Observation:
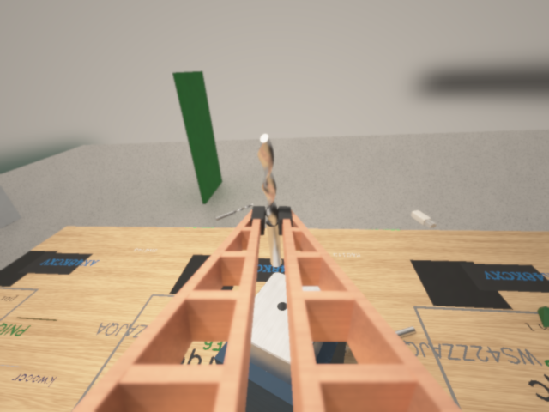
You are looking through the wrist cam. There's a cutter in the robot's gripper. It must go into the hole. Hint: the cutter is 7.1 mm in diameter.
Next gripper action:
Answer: Swing the cutter's top 15 degrees away from the camera, pivoting on its lower end. Shift the cutter 2 mm right. Then slide it straight in.
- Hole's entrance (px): [282, 306]
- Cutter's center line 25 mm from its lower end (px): [274, 239]
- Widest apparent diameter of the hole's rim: 11 px
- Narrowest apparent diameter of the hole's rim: 9 px
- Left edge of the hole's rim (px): [277, 306]
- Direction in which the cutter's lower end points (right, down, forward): [0.05, 0.71, 0.70]
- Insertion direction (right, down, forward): [0.06, 0.87, 0.49]
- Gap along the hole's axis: 42 mm
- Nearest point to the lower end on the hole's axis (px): [279, 262]
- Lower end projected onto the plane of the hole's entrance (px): [279, 306]
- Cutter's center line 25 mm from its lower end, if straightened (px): [273, 231]
